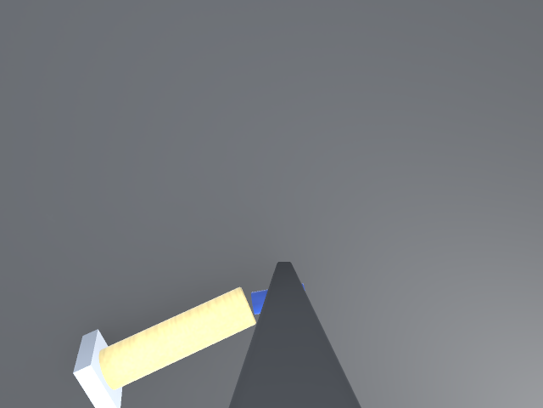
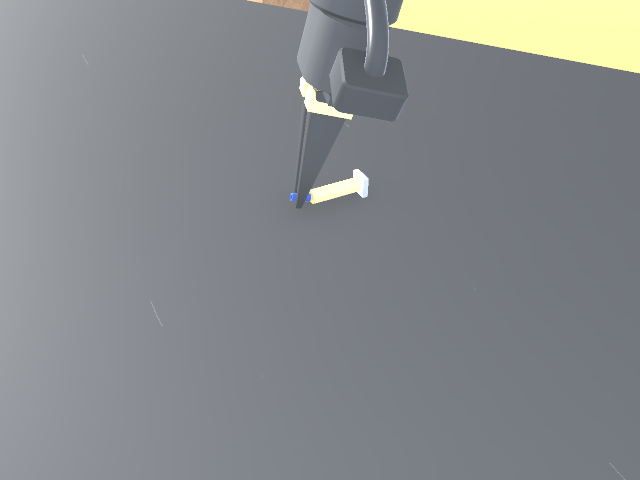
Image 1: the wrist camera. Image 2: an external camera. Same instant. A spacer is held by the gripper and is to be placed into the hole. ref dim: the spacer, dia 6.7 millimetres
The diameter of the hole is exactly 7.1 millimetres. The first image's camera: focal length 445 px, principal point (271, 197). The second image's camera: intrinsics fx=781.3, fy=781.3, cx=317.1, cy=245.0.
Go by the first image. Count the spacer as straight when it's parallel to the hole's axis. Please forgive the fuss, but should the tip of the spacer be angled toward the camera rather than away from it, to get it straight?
Yes
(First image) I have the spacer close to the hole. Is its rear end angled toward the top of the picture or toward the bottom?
Bottom
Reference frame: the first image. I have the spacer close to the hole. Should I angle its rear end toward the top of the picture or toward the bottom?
Top
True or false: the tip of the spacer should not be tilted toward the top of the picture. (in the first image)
True
